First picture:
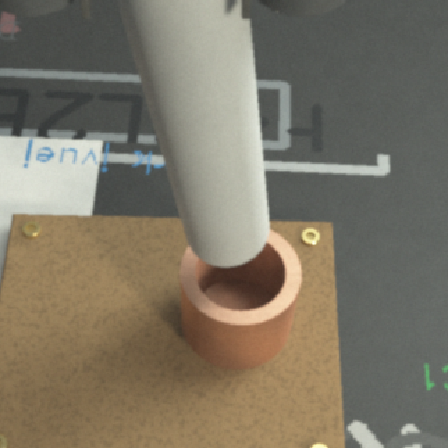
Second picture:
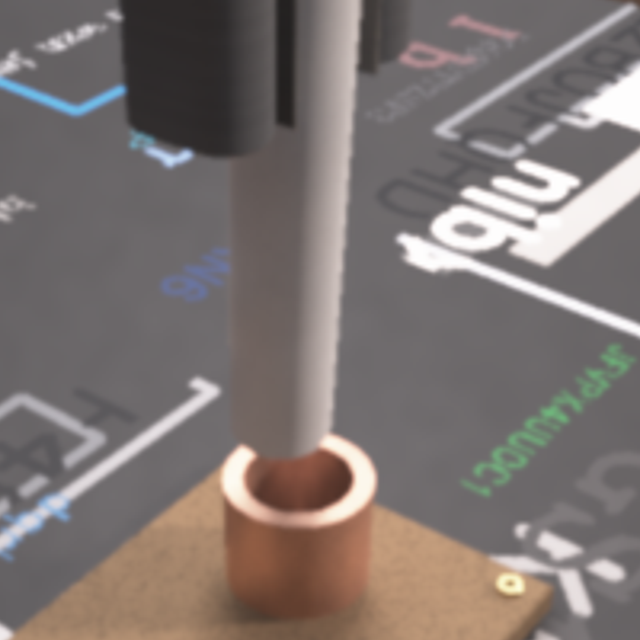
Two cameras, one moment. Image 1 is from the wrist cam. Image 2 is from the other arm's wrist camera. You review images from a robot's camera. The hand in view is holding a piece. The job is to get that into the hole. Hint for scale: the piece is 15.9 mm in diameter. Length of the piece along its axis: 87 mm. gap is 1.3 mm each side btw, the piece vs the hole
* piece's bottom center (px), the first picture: [227, 229]
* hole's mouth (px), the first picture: [240, 271]
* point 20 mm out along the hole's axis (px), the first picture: [246, 212]
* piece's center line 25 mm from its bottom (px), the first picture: [213, 155]
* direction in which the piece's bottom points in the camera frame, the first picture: [0.13, 0.37, 0.92]
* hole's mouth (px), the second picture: [298, 477]
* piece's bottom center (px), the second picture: [280, 421]
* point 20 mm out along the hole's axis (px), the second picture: [299, 376]
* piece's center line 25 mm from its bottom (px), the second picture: [284, 304]
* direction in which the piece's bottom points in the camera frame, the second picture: [-0.03, 0.67, 0.74]
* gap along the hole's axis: 13 mm
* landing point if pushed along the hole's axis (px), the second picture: [280, 484]
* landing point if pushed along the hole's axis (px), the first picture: [225, 265]
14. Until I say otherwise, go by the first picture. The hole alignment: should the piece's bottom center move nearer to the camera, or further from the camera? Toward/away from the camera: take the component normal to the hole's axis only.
nearer
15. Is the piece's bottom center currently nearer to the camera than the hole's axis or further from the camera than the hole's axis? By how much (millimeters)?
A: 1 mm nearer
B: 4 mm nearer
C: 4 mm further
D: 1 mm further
D
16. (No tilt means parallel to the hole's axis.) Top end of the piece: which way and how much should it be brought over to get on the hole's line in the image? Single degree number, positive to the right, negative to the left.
7°
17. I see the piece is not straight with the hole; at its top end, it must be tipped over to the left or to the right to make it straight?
It must be tipped to the right.
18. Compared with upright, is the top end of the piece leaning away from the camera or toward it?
toward
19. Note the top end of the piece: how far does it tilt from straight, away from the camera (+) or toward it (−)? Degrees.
-7°
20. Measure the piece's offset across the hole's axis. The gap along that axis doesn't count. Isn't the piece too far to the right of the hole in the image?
No
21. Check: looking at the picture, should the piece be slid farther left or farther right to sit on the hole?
Farther right
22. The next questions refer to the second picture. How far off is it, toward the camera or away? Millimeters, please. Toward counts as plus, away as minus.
+2 mm
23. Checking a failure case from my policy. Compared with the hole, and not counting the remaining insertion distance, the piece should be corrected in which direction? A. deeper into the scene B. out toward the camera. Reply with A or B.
A
